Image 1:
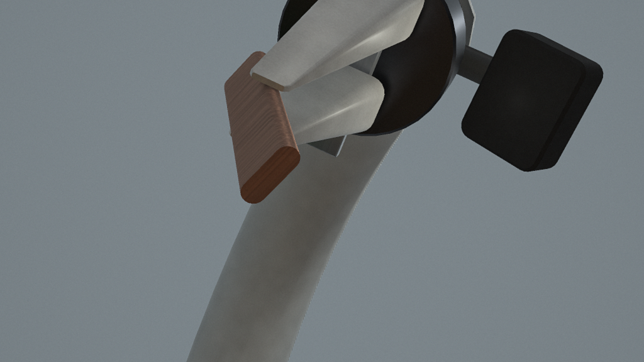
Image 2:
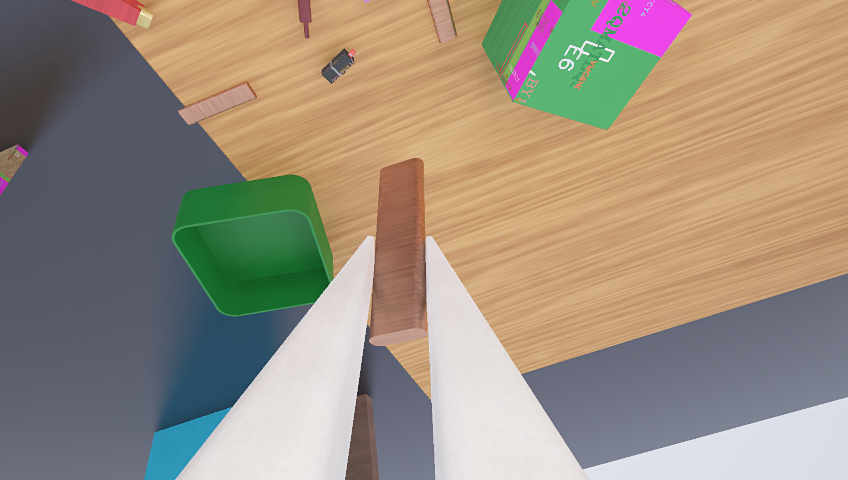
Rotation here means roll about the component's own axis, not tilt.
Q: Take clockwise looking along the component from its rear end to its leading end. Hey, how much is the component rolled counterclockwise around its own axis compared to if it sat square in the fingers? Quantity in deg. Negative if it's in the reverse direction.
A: 23

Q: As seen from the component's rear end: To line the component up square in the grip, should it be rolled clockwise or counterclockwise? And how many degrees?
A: clockwise, 23°

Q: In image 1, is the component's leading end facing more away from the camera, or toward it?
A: toward
